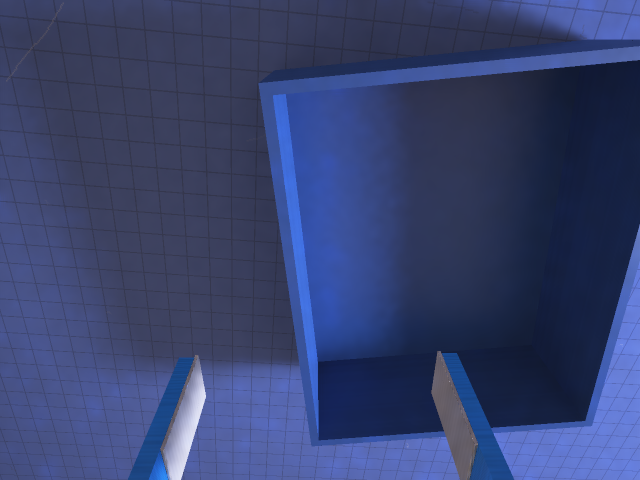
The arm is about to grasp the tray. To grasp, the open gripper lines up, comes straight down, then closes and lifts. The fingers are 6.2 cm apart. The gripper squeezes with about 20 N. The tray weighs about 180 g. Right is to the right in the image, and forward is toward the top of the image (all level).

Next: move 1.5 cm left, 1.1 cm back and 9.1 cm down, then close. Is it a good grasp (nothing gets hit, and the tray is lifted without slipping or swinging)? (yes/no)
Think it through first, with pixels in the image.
Open fingertips: (220, 253) and (350, 251)
Their height above the table: 2.2 cm
Way in: clear.
The fingers overlap it by 3.6 cm from their tips.
Width at the pads: 0.4 cm
Once gripped, the pads press on it head-on.
Weight: about 180 g
Center of mass: (436, 248), 6.7 cm horizontally from the middle of where it's gripped
The pads can hold that.
Answer: yes
